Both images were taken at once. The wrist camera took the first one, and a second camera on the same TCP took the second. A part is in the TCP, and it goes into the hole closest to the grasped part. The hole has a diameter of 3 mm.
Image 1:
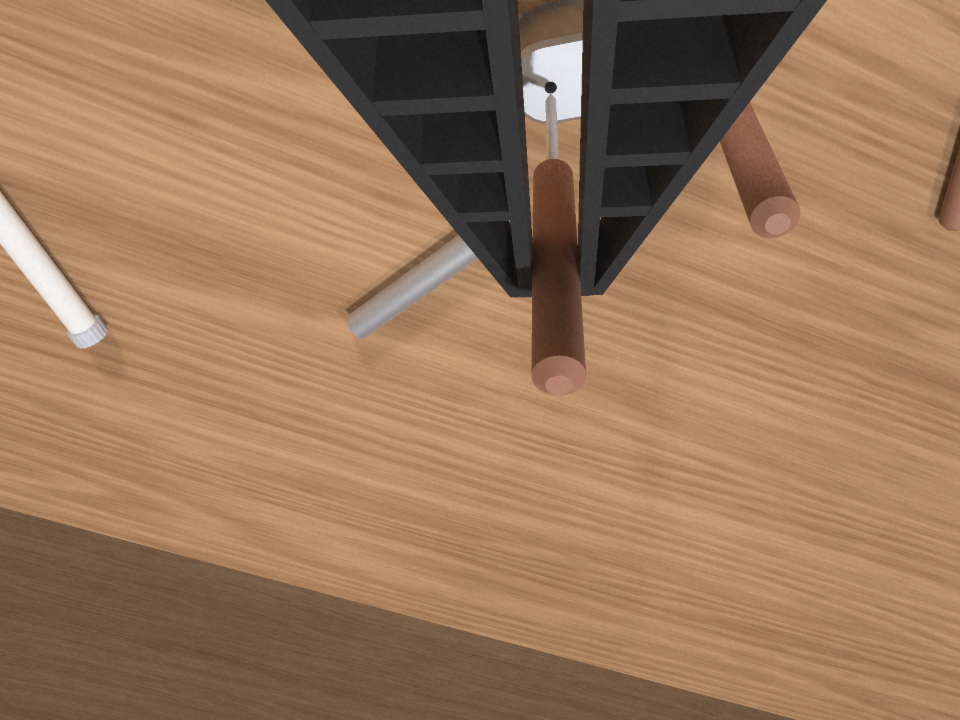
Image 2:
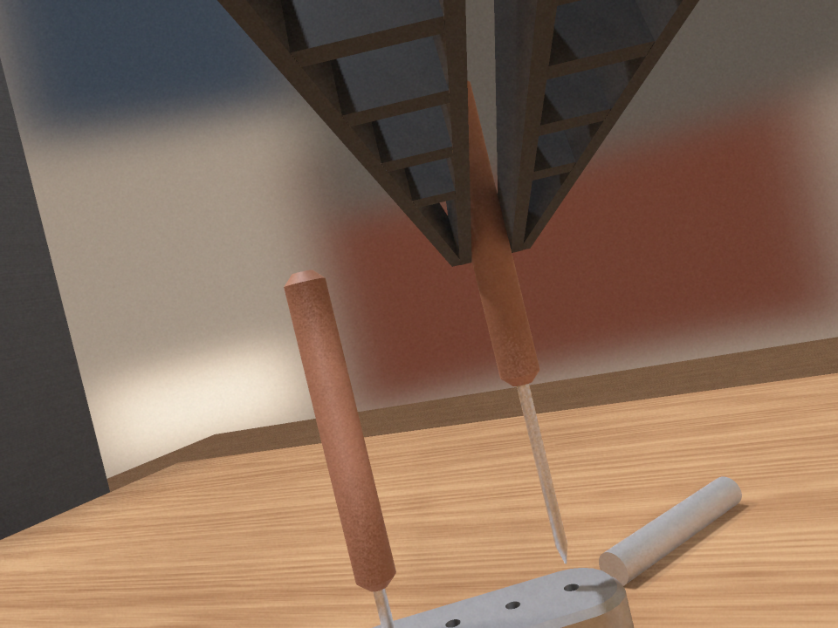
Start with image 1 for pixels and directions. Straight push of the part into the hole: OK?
Yes. It's lined up and straight, so guide it straight in.
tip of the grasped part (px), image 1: (550, 94)
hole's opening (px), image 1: (550, 87)
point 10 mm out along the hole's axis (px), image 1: (550, 104)
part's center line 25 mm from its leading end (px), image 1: (552, 145)
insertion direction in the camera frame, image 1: [0.06, -0.66, 0.75]
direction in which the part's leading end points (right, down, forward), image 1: [0.06, -0.67, 0.74]
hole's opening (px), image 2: (571, 587)
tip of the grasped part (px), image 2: (565, 563)
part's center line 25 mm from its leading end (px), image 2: (536, 439)
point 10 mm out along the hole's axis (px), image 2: (559, 538)
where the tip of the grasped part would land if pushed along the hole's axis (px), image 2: (571, 588)
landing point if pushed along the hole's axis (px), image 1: (550, 85)
